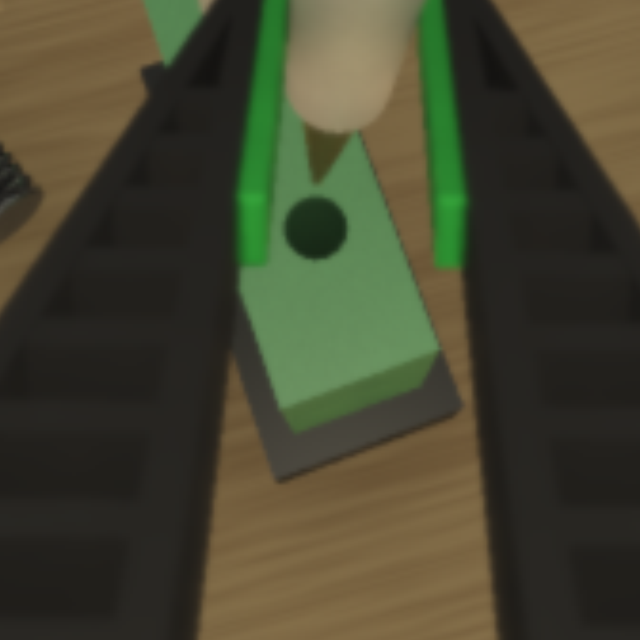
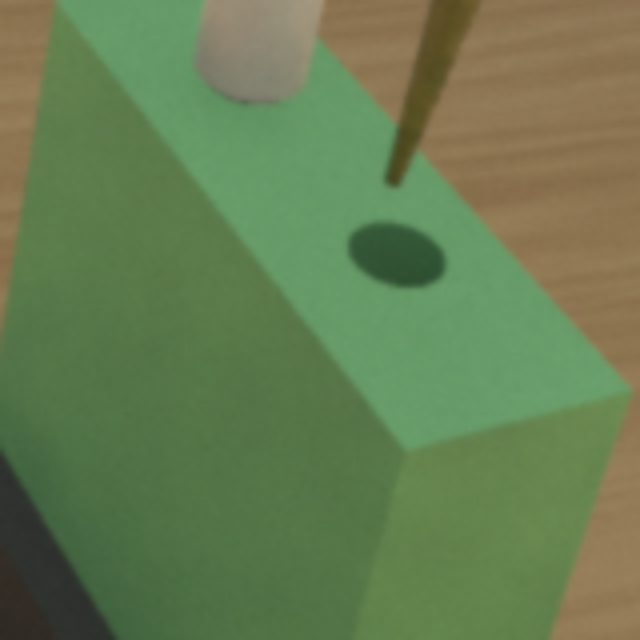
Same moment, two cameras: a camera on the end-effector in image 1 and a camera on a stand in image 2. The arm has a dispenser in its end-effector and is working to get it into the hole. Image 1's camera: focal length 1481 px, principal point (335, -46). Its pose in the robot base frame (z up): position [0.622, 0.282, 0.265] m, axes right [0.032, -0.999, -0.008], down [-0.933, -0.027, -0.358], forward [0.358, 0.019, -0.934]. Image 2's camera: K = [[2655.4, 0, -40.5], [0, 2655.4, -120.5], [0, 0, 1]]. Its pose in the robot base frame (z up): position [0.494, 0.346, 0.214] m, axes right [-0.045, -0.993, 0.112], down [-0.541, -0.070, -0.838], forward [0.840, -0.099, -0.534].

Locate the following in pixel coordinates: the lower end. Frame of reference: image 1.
(316, 179)
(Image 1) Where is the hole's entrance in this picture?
(315, 227)
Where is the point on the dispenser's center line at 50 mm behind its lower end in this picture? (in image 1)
(337, 85)
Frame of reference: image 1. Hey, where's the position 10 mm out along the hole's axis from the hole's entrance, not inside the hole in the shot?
(314, 212)
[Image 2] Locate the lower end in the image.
(392, 181)
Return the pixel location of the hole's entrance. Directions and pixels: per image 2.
(396, 254)
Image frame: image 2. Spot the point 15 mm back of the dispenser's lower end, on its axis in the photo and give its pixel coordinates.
(442, 39)
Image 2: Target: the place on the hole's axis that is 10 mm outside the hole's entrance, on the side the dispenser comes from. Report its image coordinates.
(422, 158)
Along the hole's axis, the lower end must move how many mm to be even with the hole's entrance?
3 mm
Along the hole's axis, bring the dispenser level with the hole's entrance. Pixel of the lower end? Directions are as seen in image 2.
(384, 210)
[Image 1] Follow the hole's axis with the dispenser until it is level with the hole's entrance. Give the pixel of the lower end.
(317, 184)
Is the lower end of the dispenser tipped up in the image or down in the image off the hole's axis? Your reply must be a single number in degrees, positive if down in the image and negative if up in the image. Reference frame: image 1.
-2.2
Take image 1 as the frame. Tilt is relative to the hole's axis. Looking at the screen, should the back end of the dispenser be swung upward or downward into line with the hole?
upward
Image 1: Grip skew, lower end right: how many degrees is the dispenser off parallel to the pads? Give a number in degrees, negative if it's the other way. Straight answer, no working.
-3.4
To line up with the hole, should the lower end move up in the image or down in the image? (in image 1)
Down
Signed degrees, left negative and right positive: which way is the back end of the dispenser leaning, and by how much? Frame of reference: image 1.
+3.3°
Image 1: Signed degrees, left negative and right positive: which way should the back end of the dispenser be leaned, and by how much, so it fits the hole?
-3.3°
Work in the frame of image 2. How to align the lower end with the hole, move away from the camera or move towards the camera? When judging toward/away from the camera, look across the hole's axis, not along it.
Towards
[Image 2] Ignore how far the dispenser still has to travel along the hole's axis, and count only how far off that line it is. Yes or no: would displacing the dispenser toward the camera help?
Yes
